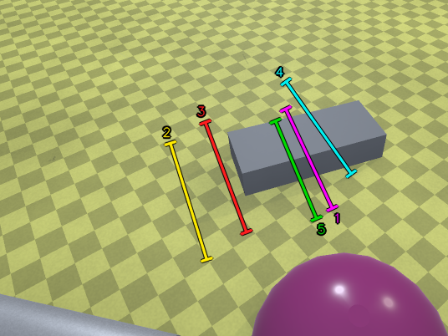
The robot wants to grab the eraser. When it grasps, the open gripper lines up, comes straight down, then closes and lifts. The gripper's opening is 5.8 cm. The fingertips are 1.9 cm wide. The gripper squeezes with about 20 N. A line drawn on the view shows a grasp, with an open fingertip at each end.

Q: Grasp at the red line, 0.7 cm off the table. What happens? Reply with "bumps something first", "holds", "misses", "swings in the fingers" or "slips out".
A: holds
